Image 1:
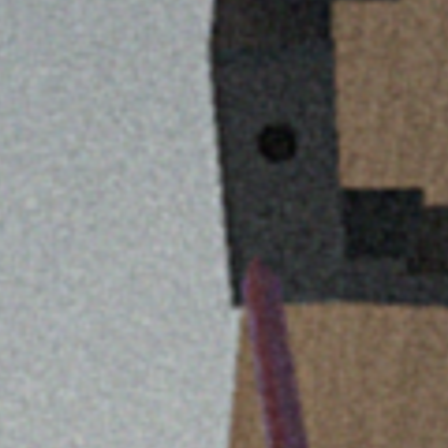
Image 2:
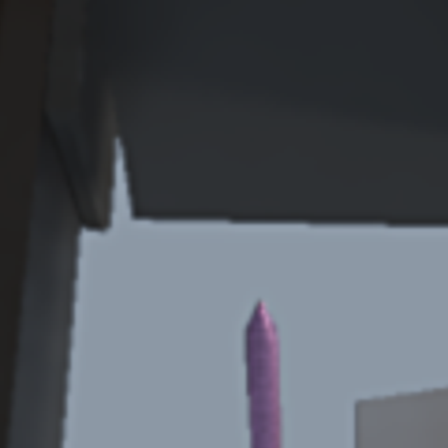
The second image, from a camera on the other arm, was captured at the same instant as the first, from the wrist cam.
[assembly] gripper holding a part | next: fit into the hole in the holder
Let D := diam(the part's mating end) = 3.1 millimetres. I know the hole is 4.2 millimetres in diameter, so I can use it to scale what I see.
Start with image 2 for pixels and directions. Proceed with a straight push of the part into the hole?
No. Tilt the part's tail end 6° away from the viewer, pivoting on its tip. Shift the part 1.6 mm toward the viewer. Then slide it straight in.
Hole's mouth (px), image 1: (277,142)
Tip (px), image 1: (256,259)
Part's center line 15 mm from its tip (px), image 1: (271,347)
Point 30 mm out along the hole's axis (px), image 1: (274,290)
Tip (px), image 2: (260,303)
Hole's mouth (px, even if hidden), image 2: (256,161)
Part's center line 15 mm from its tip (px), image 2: (263,393)
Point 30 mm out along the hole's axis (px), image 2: (263,347)
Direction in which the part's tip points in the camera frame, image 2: [-0.04, -0.65, -0.76]
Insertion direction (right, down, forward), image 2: [-0.04, -0.57, -0.82]
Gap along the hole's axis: 24.7 mm
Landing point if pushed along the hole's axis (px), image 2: (254,143)
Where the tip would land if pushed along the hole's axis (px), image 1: (261,141)
